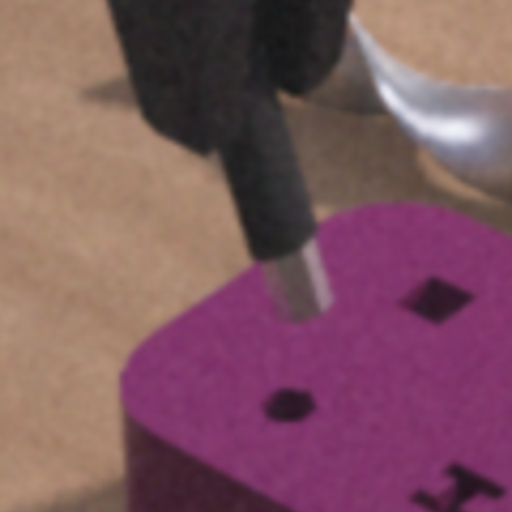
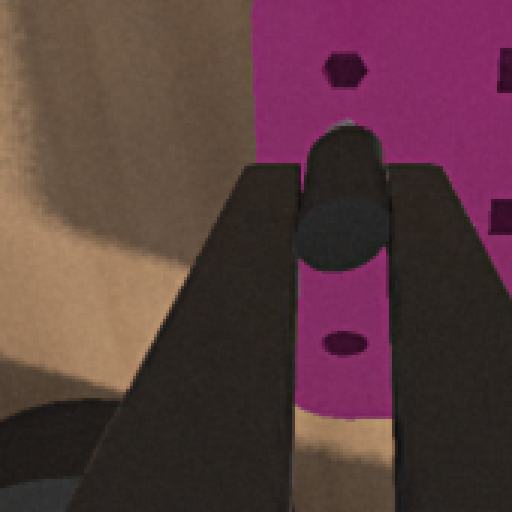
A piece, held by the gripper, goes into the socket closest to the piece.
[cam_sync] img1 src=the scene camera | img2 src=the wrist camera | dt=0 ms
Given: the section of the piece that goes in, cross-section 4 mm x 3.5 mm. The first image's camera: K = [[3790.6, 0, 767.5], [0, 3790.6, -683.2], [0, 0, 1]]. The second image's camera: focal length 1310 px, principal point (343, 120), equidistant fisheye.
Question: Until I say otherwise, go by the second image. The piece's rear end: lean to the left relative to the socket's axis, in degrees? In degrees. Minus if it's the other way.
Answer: 0.5
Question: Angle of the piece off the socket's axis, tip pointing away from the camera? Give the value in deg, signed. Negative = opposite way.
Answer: 19.8
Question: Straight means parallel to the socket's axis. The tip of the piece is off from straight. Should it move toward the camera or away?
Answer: toward
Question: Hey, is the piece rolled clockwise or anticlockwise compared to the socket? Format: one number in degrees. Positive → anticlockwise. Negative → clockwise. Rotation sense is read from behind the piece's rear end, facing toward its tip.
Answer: 22.8
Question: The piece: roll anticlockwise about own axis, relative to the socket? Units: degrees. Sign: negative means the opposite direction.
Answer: 22.8
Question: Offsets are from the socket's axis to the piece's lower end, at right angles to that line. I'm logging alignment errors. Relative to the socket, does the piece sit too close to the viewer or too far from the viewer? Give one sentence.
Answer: It sits too far from the viewer.
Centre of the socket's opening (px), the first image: (288, 405)
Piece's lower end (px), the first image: (305, 311)
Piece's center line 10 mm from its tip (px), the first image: (266, 182)
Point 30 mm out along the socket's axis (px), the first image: (278, 45)
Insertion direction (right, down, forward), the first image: [-0.02, 0.93, 0.36]
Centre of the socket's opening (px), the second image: (344, 70)
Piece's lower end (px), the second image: (345, 141)
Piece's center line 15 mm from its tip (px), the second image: (344, 186)
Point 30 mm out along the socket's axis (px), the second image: (345, 281)
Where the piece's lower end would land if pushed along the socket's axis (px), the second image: (345, 89)
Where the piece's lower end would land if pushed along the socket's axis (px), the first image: (308, 415)
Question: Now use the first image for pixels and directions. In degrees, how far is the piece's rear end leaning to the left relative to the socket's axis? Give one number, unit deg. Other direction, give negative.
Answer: 14.5
